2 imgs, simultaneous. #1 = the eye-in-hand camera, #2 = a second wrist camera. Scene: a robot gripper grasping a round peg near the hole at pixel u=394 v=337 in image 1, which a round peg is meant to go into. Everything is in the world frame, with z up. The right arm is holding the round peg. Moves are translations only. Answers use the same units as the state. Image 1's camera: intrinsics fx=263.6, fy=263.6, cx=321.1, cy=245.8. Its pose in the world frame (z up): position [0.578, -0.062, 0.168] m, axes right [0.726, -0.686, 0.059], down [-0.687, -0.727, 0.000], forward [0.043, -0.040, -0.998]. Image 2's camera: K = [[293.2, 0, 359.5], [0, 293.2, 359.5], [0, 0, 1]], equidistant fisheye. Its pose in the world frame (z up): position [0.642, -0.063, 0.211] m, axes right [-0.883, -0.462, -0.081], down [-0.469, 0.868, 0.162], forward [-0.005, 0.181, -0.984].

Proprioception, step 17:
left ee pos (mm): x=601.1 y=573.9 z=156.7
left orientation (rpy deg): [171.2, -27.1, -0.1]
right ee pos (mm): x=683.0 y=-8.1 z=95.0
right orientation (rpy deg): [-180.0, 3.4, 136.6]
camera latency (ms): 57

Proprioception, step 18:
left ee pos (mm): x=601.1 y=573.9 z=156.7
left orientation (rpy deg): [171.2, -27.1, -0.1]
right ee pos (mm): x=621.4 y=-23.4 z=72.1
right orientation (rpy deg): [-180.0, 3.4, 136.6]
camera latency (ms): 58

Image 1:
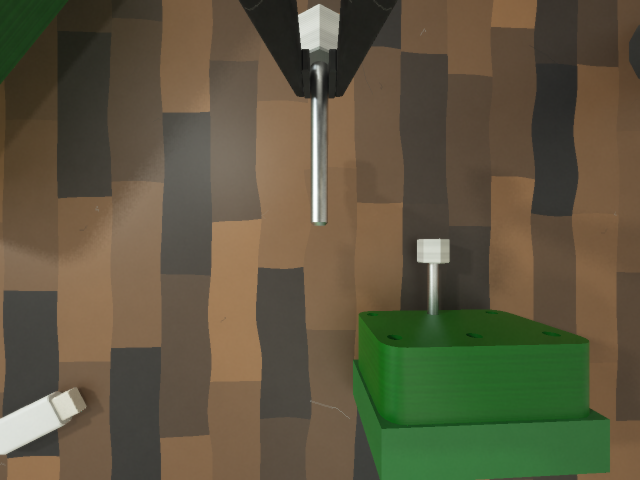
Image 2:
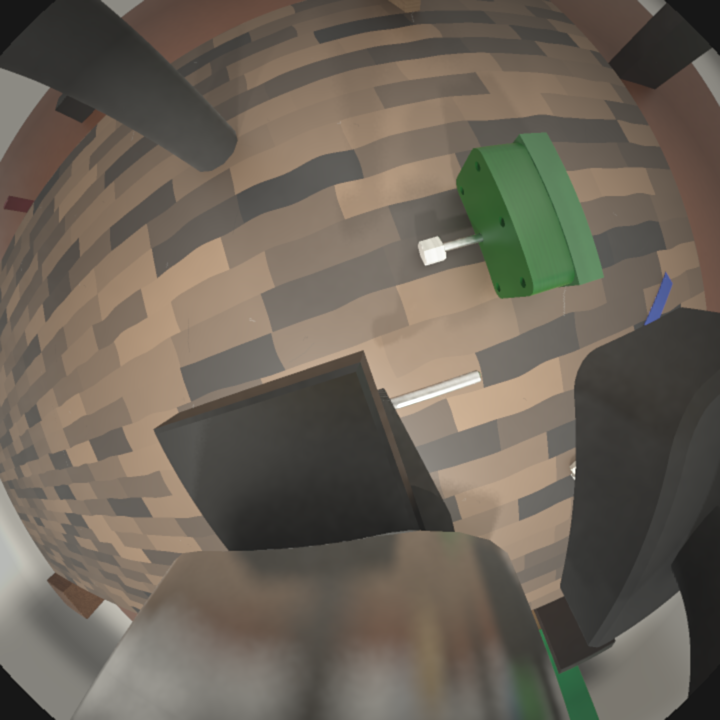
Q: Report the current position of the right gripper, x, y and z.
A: x=621.4 y=-23.4 z=72.1

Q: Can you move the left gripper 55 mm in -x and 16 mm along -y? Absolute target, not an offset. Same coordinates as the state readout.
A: x=546.1 y=557.9 z=156.7

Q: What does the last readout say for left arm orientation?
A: [171.2, -27.1, -0.1]

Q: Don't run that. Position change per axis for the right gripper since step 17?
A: x=-61.6 y=-15.3 z=-22.9
